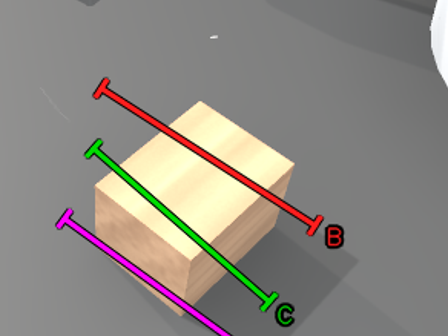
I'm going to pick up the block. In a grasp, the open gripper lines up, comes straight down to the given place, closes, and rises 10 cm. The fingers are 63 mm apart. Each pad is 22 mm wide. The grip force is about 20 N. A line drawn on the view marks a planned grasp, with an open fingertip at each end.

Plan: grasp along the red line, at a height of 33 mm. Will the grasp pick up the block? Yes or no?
No
